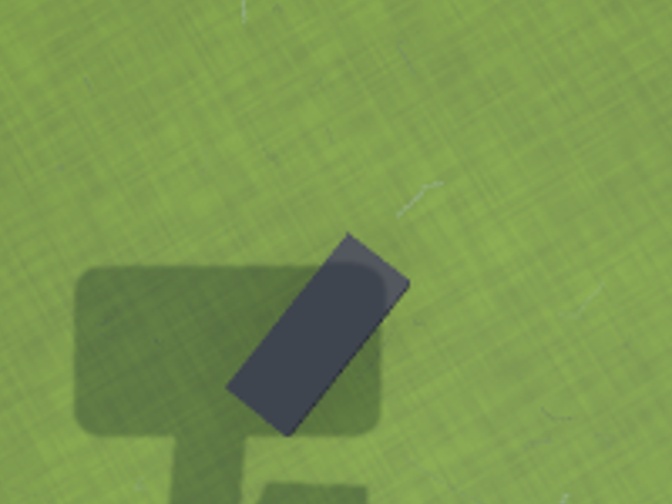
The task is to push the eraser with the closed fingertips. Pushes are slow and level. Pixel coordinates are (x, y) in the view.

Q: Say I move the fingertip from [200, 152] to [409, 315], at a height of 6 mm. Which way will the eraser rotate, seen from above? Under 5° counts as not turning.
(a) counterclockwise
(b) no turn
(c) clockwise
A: c
